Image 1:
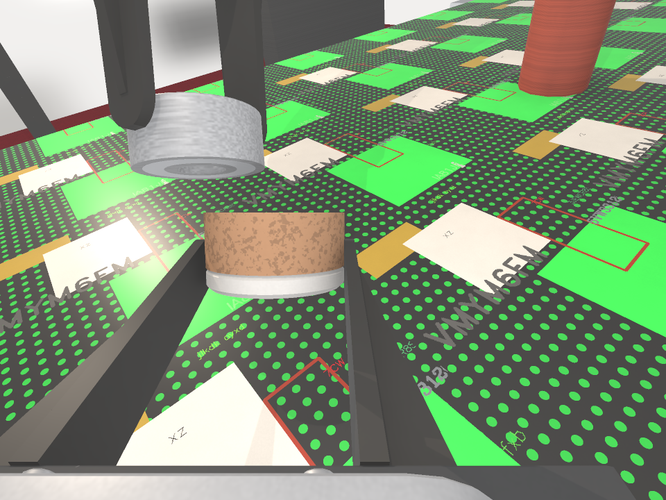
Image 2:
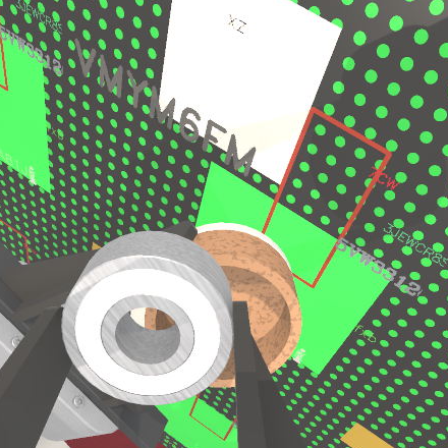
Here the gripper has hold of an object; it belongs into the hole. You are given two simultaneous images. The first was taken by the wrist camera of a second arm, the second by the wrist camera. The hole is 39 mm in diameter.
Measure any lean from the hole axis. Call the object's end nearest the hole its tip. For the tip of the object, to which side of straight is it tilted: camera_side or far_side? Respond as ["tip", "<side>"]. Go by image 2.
["tip", "far_side"]
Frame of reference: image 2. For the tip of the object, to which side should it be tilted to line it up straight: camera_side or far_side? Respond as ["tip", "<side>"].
["tip", "camera_side"]
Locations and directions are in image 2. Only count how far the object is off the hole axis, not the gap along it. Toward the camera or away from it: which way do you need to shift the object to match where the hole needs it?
Away
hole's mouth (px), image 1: x=276, y=212
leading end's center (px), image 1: x=201, y=169
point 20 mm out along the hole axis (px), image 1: x=274, y=150
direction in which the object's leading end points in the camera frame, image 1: [0.06, 1.00, 0.07]
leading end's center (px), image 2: x=155, y=304
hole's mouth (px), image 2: x=223, y=326
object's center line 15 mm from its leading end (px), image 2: x=148, y=333
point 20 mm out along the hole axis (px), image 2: x=222, y=369
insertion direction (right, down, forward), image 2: [0.00, -0.54, 0.84]
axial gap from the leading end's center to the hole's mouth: 13 mm
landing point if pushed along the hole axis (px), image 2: x=161, y=280
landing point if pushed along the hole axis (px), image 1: x=203, y=212
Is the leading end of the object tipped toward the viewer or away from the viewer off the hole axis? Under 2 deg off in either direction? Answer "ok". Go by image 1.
toward
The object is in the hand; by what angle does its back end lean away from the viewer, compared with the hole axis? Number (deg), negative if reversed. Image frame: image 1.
3
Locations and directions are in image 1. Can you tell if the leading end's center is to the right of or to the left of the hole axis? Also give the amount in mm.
left, 23 mm
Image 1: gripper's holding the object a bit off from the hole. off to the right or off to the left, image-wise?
to the left
